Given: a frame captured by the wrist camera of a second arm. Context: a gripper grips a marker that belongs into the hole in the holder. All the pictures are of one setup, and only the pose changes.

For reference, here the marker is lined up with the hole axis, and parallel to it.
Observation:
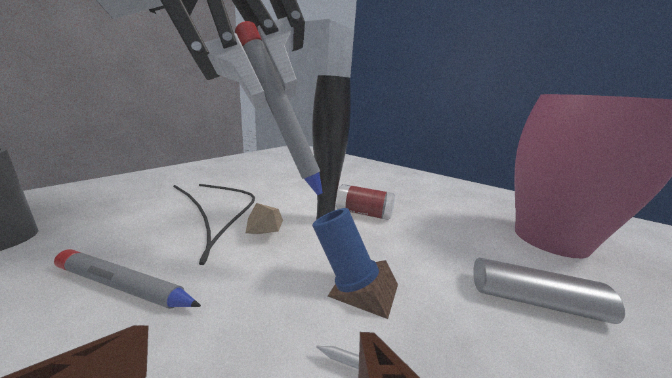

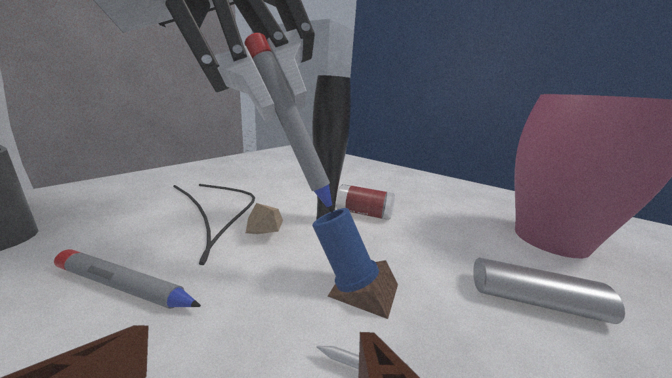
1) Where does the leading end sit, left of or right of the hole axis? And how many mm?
right, 2 mm
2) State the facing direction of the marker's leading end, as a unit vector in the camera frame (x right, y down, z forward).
[0.40, 0.91, 0.13]

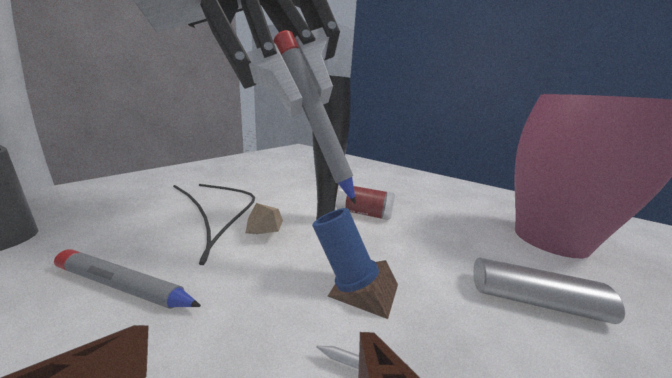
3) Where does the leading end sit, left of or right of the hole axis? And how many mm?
right, 16 mm
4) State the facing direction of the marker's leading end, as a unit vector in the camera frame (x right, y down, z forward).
[0.40, 0.91, 0.13]

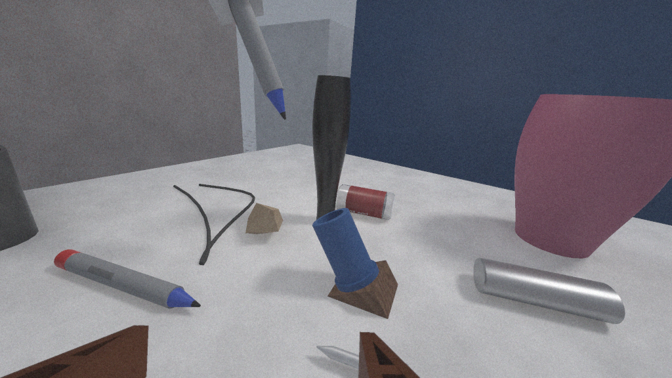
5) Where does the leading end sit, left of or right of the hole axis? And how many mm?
0 mm
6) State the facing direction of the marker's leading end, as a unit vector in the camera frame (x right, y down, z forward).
[0.36, 0.92, 0.14]
